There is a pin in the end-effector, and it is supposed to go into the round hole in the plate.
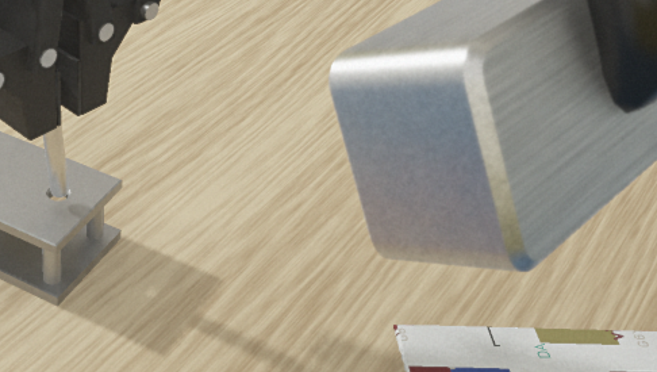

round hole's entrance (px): [58, 193]
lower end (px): [60, 195]
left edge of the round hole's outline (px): [48, 193]
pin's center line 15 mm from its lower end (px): [54, 150]
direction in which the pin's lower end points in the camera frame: [0.07, 0.82, 0.56]
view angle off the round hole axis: 51°
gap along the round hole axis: 2 mm
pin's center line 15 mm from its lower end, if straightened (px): [59, 150]
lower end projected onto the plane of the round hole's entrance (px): [60, 202]
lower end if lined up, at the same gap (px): [58, 185]
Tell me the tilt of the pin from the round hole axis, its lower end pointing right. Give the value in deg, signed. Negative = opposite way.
+5
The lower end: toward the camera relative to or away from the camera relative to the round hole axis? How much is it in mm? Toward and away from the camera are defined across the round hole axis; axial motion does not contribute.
4 mm toward
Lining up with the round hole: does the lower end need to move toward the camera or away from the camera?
away
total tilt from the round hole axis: 5°
